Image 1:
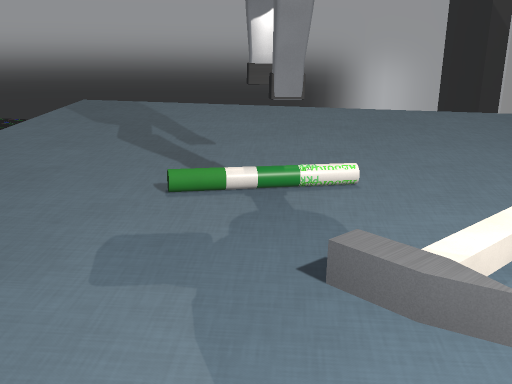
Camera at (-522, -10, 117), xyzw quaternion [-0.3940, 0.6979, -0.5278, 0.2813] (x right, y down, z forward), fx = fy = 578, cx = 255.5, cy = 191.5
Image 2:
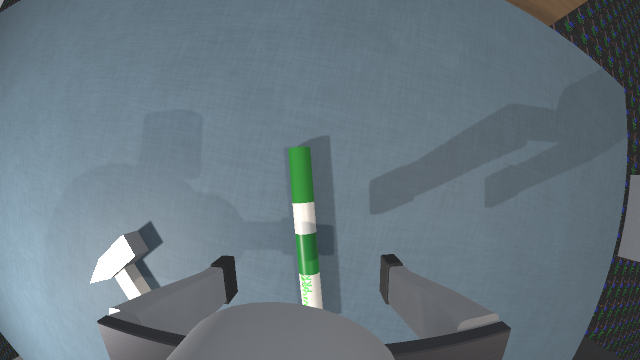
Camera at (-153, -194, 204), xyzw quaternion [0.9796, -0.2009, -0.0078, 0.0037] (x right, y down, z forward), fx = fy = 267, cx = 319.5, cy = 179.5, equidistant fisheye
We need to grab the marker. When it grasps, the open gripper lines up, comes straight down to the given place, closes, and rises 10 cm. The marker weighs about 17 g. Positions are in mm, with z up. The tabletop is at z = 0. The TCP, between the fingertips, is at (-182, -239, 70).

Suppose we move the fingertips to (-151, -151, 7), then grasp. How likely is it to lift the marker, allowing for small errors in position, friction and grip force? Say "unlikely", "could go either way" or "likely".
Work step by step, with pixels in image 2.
Open fingertips: (252, 125) and (355, 122)
Their height above the table: 7 mm
Way in: clear.
Between the pads: nothing. They close 9 mm to the side of it.
Answer: unlikely

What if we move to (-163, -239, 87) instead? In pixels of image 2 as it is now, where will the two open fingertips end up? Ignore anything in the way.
(257, 275) and (421, 269)

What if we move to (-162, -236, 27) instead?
(277, 240) and (391, 237)
